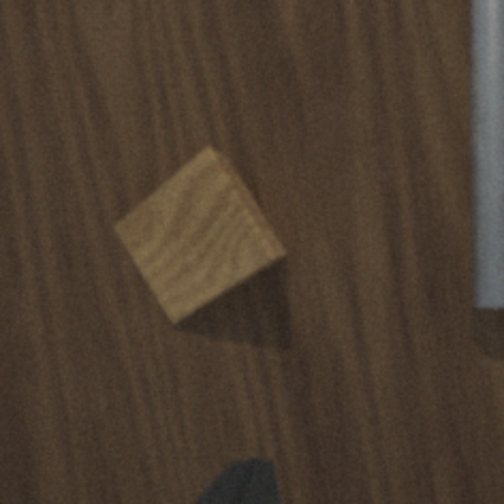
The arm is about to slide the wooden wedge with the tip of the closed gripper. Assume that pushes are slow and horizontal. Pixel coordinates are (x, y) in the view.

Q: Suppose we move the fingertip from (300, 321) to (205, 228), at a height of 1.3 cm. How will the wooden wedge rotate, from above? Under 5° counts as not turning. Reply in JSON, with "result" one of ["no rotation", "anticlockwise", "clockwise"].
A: {"result": "no rotation"}
